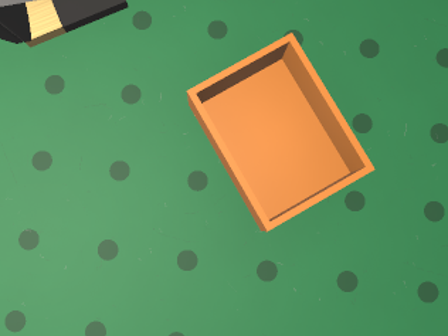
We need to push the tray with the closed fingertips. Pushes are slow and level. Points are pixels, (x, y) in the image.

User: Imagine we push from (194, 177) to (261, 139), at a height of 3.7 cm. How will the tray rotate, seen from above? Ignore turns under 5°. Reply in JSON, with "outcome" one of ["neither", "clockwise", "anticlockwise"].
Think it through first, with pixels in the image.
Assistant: In the image, it goes mostly right.
The center of mass is at (275, 136). Projected to the push's height, it's at (278, 131).
The push's line passes through the center of mass.
Pushing right, through the center of mass, slides it with almost no turn.
Answer: {"outcome": "neither"}
